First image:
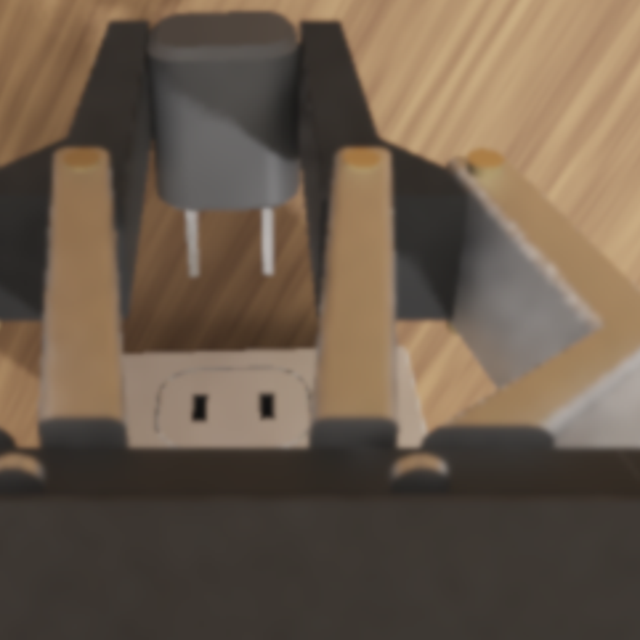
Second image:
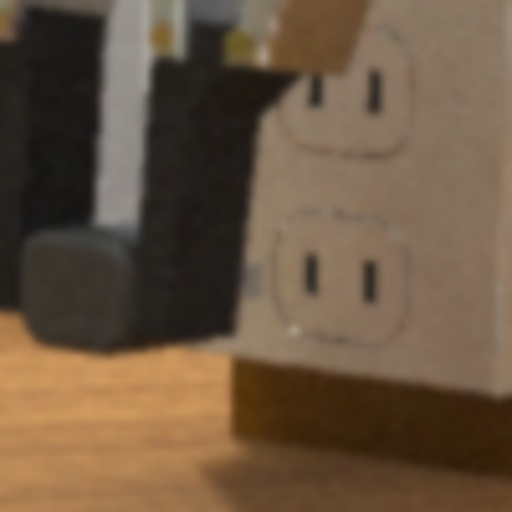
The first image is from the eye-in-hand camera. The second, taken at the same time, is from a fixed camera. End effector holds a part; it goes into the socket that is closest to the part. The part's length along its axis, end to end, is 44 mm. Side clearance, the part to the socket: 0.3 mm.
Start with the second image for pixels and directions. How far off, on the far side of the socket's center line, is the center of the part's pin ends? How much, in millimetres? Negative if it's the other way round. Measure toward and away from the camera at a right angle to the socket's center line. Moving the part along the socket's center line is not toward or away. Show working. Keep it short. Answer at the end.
The second image: tip at (231, 274), socket at (340, 278)
The first image: tip at (231, 266), socket at (233, 406)
Let g be the gap along the axis, d the offset away from the second image's camera, and s the offset downward in the second image
s ≈ -3.2 mm
In the second image it looks 18.6 mm out along the axis: 0.56 g + 0.83 d = 18.6
In the first image it looks 23.4 mm out along the axis: 0.77 g + 0.12 d + 0.63 s = 23.4
Solving: g = 33.0 mm, d = 0.2 mm
Answer: +0.2

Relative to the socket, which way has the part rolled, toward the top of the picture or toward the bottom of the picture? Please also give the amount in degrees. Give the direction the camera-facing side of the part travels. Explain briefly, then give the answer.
Across its tip, its midline runs from (230, 292) to (231, 256)
Matched to the socket, that would run from (230, 292) to (231, 256)
So it's rolled about 0°
Answer: 0°

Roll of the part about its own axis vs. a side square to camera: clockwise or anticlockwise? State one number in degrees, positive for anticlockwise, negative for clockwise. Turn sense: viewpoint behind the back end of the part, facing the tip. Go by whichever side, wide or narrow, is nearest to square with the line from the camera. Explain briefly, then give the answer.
Across its tip, its midline runs from (230, 292) to (231, 256)
Square to the camera, that would run from (234, 292) to (228, 256)
So it's rolled about 12° clockwise
Answer: -12

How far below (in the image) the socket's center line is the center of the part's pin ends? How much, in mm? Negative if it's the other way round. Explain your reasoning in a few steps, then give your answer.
Tip at (231, 274), socket at (340, 278)
Gap along the axis ≈ 33.0 mm
Pushed straight in, it lands at (337, 260)
Its miss has a component of 17.7 px toward the top of the picture
Scale that way ≈ 5.55 px/mm
Offset = 17.7 / 5.55 = 3.2 mm
Answer: -3.2
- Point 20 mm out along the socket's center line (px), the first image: (229, 318)
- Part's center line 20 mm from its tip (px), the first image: (227, 164)
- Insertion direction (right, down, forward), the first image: [0.03, 0.92, 0.39]
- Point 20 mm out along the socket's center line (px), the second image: (277, 287)
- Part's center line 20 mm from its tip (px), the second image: (161, 283)
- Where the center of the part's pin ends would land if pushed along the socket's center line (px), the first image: (237, 417)
